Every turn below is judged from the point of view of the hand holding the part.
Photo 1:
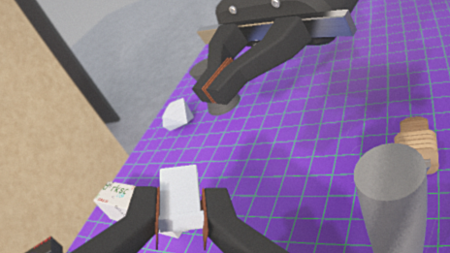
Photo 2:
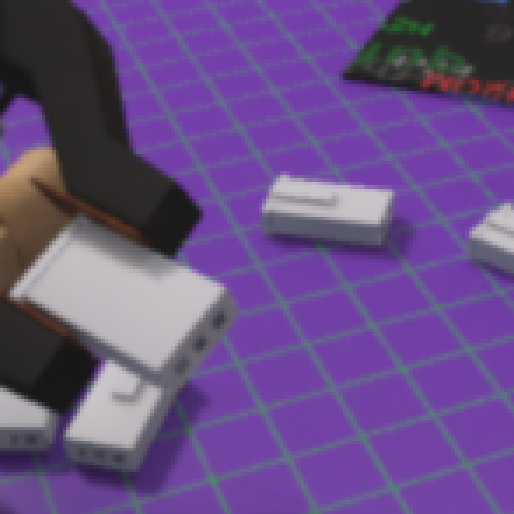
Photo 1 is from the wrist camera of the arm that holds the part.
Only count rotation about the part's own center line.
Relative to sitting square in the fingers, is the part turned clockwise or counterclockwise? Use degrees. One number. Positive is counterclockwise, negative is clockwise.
9.6

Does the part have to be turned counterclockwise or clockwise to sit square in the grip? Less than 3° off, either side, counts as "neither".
clockwise
